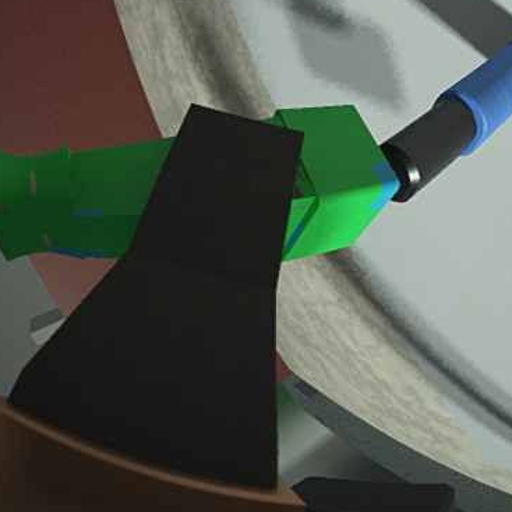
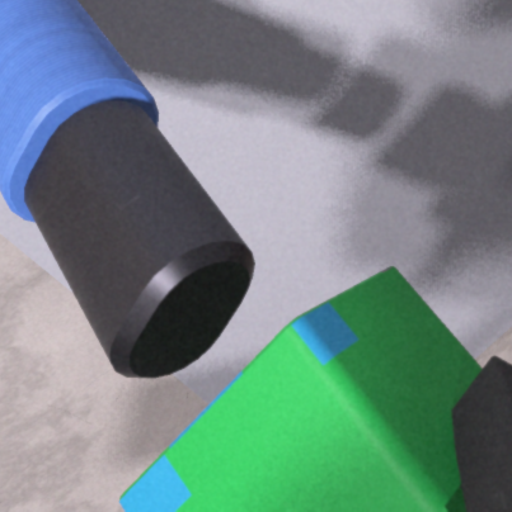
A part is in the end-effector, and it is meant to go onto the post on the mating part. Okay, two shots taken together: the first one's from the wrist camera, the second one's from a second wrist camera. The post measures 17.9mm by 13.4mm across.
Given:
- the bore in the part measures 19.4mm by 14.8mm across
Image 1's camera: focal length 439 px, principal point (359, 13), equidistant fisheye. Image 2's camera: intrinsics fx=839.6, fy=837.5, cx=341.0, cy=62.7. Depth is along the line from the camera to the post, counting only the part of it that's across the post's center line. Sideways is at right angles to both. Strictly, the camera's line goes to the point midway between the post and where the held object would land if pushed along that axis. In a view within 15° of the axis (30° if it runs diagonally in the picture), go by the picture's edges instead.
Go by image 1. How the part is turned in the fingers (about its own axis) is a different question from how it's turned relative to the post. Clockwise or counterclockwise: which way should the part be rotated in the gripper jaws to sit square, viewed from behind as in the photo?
Clockwise
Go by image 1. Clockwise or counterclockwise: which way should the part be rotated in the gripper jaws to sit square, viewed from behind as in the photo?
Clockwise
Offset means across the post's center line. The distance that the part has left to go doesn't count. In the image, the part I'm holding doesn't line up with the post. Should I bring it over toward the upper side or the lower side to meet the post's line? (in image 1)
lower
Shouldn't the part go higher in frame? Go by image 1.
No
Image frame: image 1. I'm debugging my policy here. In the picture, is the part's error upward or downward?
Upward
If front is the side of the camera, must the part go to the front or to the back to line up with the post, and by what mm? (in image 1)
To the front, 1 mm.
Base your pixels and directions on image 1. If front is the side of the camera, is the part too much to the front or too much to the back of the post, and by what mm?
Too much to the back, 1 mm.
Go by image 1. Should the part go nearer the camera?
Yes
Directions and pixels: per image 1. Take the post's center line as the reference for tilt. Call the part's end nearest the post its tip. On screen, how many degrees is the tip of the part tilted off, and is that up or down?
20°, down
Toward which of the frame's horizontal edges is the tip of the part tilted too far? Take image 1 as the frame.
Toward the bottom edge
